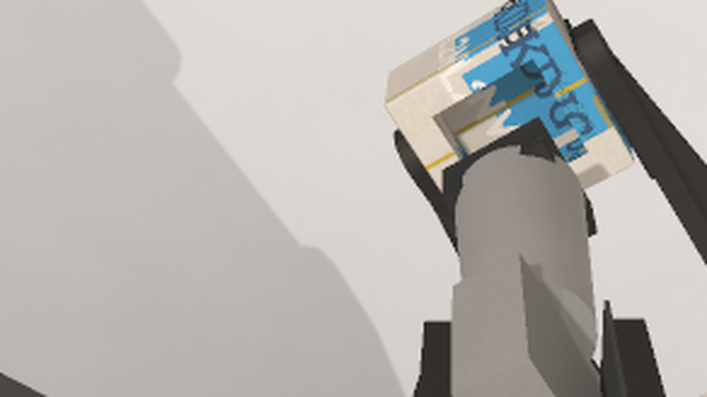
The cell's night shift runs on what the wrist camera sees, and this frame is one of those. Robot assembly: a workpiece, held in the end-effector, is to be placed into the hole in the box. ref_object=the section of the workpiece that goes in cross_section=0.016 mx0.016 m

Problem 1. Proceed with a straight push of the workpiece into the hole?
Yes. It's lined up and straight, so slide it straight in.
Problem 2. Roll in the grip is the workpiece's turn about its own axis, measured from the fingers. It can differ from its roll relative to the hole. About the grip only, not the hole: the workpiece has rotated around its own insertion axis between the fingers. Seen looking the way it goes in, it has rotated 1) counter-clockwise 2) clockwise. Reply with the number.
1
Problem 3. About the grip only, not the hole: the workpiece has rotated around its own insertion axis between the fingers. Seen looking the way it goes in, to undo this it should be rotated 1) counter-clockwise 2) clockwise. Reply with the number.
2
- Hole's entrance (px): [510, 134]
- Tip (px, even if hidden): [516, 184]
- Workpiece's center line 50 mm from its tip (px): [535, 370]
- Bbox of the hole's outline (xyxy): [431, 58, 588, 205]
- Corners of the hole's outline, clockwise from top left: [431, 116], [532, 58], [588, 152], [489, 205]
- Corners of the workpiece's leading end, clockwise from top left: [445, 168], [537, 117], [587, 199], [497, 247]
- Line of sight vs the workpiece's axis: 25°
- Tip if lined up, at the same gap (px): [514, 180]
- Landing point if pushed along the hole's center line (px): [512, 138]
